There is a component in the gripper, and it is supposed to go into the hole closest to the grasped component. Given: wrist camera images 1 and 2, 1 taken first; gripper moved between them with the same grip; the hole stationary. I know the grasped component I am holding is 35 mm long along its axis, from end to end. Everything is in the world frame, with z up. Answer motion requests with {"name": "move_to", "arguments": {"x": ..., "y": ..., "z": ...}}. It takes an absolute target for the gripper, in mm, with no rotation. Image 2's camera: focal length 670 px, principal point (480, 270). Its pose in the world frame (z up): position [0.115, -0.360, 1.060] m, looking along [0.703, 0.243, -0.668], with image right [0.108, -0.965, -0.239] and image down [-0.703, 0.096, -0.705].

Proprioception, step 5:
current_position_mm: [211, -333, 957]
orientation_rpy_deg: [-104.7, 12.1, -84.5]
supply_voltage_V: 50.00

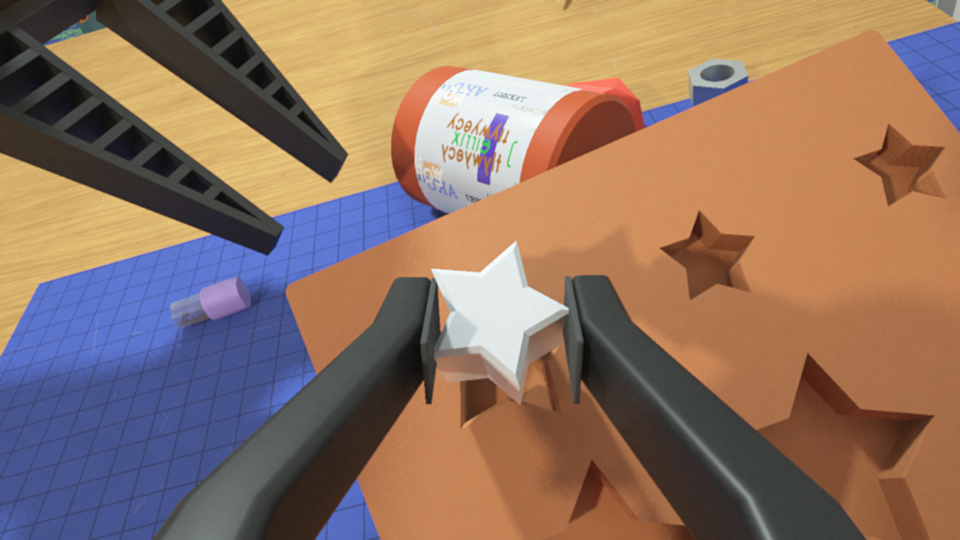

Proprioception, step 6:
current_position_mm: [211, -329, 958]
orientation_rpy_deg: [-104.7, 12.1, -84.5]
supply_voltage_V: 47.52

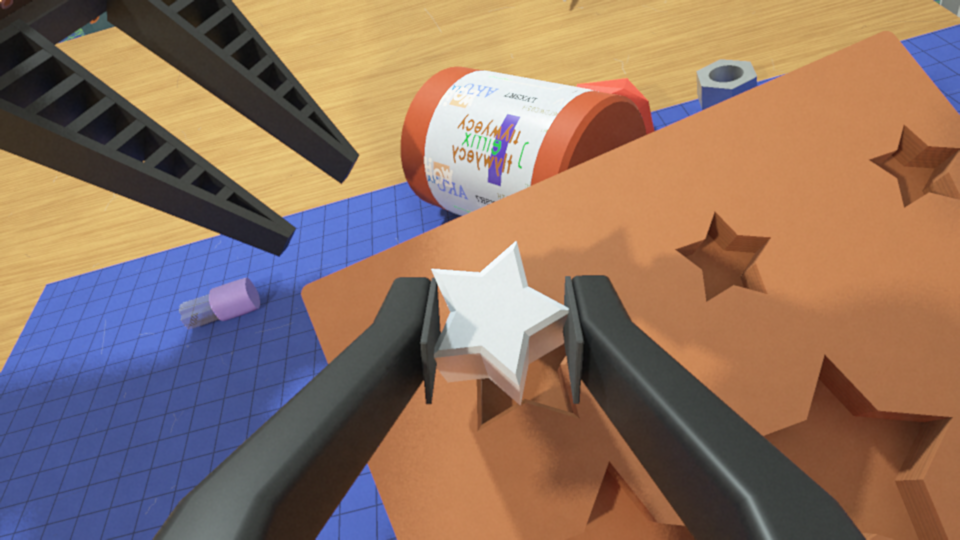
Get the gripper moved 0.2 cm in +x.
{"name": "move_to", "arguments": {"x": 213, "y": -329, "z": 958}}
